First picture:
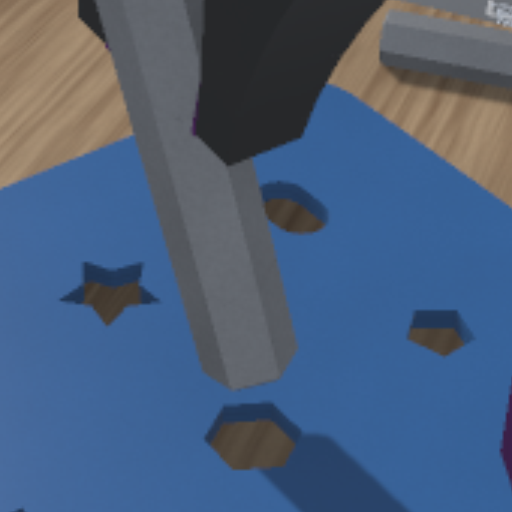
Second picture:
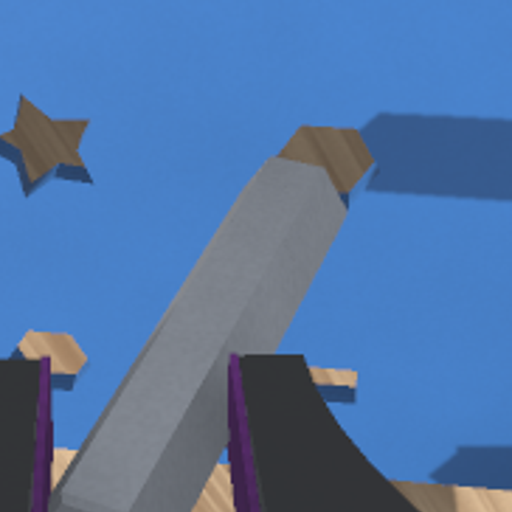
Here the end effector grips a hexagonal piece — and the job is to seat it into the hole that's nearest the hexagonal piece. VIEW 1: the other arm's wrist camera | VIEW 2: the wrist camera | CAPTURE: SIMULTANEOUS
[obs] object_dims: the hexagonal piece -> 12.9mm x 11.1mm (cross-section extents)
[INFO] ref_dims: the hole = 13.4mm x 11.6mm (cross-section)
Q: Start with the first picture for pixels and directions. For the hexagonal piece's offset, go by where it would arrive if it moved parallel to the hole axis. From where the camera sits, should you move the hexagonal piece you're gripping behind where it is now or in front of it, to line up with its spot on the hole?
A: In front

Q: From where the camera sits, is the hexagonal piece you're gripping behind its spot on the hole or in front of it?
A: Behind

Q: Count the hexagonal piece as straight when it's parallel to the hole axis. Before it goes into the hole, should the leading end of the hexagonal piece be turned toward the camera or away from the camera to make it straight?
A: away

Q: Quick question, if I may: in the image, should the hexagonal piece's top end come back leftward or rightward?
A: It should come back 14° rightward.

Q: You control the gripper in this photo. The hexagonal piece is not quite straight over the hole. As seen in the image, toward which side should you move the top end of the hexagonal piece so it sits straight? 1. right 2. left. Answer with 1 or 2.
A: 1

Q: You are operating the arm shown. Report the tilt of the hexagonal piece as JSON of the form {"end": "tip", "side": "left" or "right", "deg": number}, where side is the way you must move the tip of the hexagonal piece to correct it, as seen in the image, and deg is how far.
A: {"end": "tip", "side": "left", "deg": 14}

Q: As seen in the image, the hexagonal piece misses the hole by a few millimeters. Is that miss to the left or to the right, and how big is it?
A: To the left, 1 mm

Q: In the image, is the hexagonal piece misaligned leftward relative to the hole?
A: Yes

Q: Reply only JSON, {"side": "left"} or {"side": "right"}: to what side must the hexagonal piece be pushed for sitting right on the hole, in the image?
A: {"side": "right"}
